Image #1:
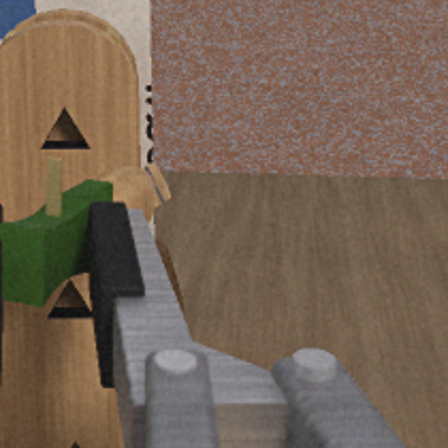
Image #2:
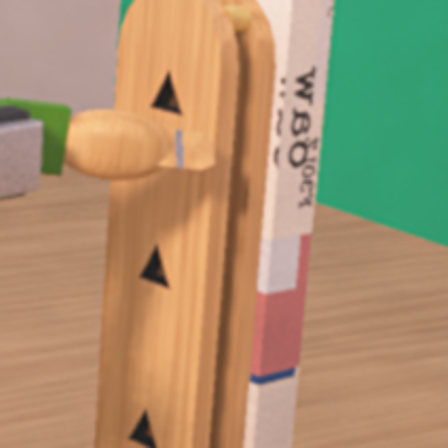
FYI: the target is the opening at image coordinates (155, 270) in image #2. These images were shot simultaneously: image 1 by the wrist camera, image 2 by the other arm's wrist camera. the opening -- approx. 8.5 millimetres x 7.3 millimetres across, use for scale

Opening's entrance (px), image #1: (70,305)
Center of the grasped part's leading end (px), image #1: (158,180)
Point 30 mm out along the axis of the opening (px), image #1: (62,384)
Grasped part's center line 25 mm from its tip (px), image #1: (105,212)
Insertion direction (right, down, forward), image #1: [0.09, -0.19, 0.98]
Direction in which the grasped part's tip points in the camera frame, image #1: [0.45, -0.08, 0.89]
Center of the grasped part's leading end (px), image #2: (211,156)
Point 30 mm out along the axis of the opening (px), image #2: (28,292)
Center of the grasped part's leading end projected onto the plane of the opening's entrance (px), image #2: (227,154)
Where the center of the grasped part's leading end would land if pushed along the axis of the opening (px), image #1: (158,173)
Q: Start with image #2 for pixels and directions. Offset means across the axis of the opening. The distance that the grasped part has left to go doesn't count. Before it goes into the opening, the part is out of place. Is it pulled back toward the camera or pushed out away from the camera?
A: Pulled back
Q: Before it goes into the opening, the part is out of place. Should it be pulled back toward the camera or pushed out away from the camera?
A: Pushed out
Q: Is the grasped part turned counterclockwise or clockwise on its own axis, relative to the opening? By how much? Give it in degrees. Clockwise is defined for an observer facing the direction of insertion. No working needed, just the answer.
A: 2° clockwise
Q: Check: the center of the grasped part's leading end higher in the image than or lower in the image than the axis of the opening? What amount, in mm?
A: 19.1 mm higher
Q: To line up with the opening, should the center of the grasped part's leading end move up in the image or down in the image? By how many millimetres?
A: 19.1 mm down
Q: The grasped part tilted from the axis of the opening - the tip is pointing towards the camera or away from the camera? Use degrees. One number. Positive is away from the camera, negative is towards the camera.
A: -18
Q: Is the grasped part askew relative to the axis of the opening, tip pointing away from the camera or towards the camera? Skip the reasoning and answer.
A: Towards
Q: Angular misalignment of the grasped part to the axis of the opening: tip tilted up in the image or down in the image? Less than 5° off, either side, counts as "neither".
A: Down
